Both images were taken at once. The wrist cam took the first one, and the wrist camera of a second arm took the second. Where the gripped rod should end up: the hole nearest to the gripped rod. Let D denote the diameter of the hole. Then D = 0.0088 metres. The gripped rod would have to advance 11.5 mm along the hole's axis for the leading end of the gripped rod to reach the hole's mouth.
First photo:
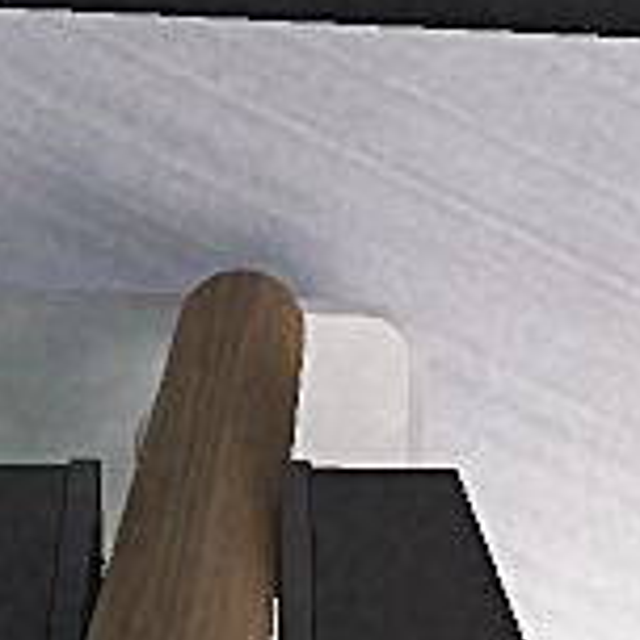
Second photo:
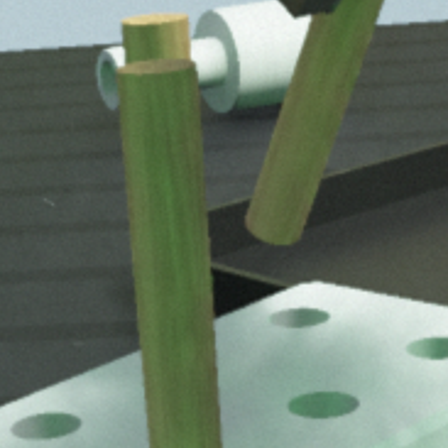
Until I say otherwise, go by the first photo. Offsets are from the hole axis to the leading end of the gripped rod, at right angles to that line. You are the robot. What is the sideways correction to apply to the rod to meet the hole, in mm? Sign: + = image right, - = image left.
-3.0 mm

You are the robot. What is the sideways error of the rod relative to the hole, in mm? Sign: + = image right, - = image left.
+3.0 mm

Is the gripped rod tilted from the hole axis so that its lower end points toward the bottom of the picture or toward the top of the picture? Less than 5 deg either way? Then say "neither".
up

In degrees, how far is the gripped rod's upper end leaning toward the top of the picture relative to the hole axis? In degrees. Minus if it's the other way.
-27

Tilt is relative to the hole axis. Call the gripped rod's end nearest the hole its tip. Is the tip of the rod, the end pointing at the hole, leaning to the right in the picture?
Yes

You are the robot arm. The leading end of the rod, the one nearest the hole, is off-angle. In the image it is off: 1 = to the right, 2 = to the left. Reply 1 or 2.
1

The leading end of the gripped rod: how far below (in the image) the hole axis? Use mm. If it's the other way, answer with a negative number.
-6.3

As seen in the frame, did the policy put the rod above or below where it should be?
Above

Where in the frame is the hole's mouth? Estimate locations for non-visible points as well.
(198, 449)

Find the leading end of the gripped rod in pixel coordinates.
(241, 331)

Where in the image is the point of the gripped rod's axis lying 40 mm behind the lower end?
(191, 586)

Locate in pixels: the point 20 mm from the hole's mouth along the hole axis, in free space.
(190, 413)

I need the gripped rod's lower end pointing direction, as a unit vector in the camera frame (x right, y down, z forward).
[0.03, -0.40, 0.91]

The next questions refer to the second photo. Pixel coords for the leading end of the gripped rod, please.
(273, 227)

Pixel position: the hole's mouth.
(298, 317)

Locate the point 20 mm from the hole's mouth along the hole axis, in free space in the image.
(293, 175)

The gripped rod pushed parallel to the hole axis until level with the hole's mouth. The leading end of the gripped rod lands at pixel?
(276, 304)

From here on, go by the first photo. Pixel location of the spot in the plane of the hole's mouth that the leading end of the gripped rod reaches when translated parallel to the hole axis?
(242, 357)

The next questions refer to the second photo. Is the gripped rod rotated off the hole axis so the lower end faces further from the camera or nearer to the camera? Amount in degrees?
further, 20 deg

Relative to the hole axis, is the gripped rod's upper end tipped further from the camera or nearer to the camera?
nearer
